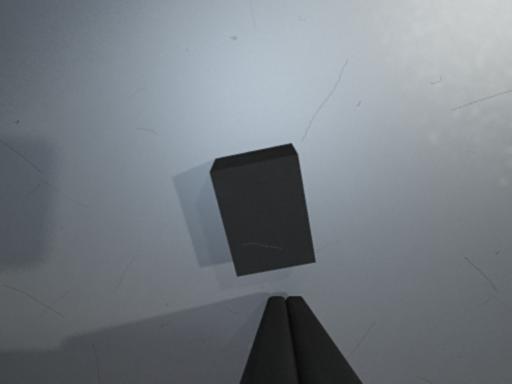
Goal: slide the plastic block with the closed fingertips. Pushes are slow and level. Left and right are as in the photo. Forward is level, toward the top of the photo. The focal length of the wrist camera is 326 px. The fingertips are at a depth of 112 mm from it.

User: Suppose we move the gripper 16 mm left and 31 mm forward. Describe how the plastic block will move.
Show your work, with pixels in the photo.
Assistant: The push goes from (285, 309) to (236, 227).
In the photo, it goes mostly up.
The center of mass is at (264, 209).
The push's line passes left of the center of mass.
Pushing up, left of the center of mass, turns it clockwise.
Answer: It slides, and turns clockwise by about 25° (seen from above).
